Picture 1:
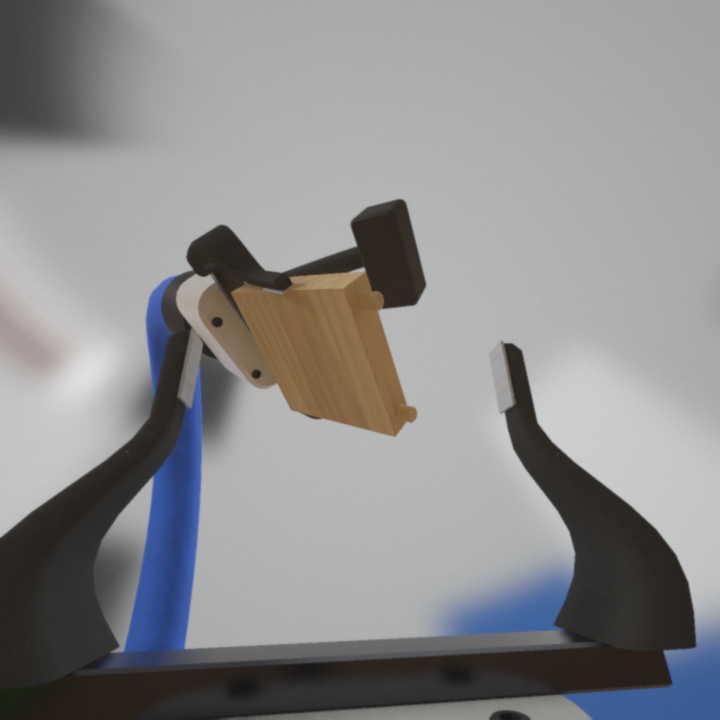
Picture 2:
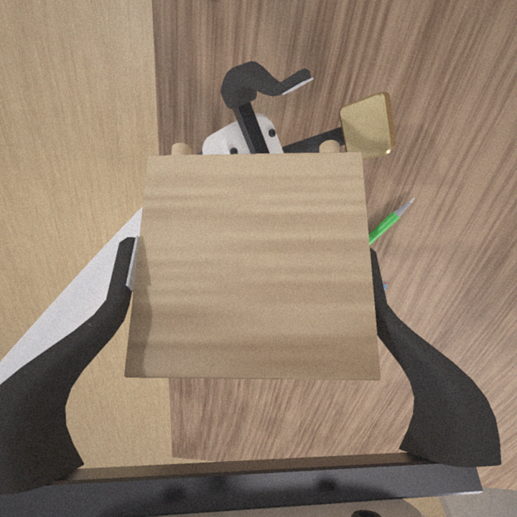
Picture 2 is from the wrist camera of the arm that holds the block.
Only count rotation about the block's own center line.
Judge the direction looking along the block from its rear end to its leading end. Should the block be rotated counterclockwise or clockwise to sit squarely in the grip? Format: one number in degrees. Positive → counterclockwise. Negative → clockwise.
-9
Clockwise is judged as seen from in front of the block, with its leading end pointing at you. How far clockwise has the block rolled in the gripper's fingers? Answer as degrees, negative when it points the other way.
9
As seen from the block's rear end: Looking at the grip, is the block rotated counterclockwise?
yes
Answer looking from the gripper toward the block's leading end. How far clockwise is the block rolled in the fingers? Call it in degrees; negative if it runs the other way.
-9
